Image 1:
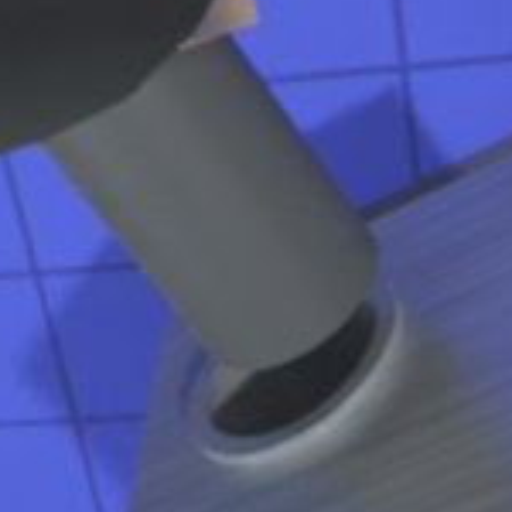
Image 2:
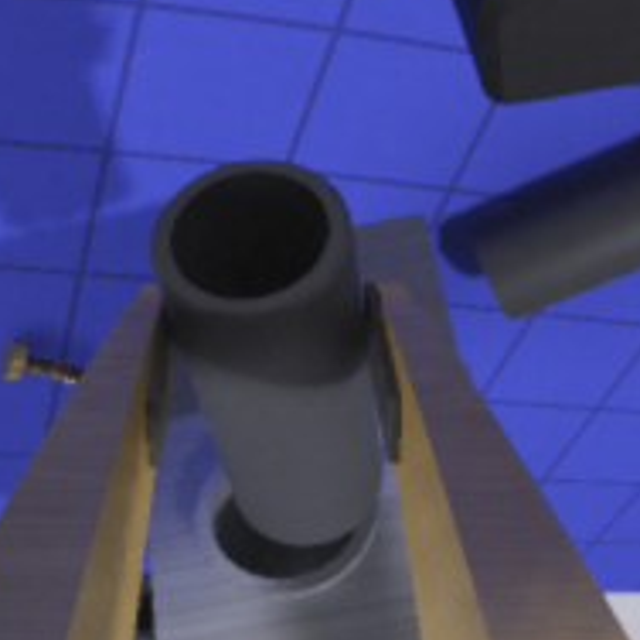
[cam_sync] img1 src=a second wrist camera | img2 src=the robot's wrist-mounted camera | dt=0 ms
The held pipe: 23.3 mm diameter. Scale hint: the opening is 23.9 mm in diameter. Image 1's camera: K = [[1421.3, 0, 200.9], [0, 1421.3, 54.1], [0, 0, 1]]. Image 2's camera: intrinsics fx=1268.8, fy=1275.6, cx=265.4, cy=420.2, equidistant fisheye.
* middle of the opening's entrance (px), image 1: (289,357)
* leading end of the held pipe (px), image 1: (290,290)
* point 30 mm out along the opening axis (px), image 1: (141,170)
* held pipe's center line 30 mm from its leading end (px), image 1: (145,100)
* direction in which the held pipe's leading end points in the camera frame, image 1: [0.54, 0.74, 0.40]
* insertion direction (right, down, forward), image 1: [0.56, 0.76, 0.33]
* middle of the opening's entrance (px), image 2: (284,510)
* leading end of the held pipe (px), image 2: (307,475)
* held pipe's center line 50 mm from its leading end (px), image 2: (261,285)
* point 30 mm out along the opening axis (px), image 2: (249,406)
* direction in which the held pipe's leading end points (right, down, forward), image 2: [0.14, 0.49, 0.86]
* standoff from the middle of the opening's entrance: 7.5 mm
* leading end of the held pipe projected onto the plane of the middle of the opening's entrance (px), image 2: (314,499)
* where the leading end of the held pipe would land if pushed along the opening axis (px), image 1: (324,335)
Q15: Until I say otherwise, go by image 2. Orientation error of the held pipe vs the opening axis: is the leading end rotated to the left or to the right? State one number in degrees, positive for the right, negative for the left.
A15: -1
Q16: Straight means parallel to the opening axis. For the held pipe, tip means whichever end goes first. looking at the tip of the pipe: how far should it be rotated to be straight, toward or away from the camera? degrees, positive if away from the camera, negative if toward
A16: -4°
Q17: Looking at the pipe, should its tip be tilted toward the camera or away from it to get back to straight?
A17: toward
